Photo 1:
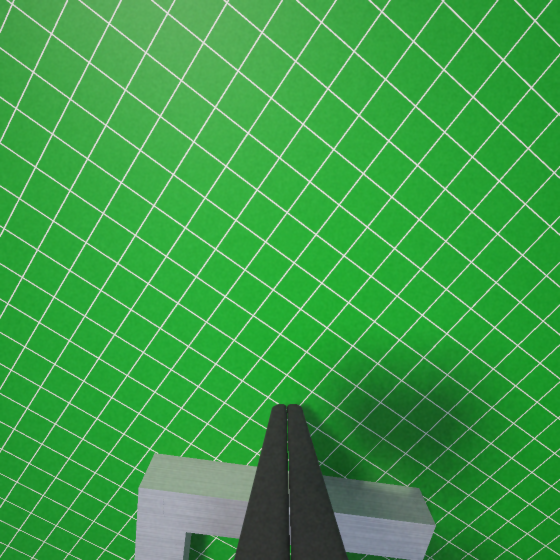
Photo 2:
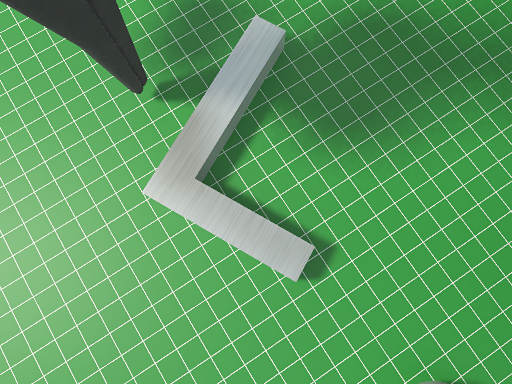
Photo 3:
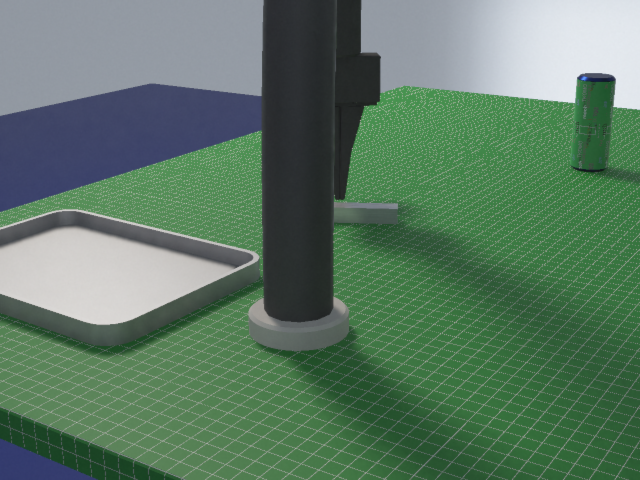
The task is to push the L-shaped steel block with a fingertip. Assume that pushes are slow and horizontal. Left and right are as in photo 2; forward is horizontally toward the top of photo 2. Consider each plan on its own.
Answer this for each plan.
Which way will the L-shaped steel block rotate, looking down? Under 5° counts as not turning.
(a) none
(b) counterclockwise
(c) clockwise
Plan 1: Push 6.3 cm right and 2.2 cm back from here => c
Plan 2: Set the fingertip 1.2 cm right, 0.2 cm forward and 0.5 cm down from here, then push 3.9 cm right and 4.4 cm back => a
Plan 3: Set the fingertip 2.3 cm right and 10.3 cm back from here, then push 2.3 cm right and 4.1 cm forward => a
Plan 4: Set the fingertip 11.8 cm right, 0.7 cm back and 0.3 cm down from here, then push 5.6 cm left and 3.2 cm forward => b
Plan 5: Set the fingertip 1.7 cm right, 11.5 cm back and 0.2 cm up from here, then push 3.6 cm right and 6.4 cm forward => a
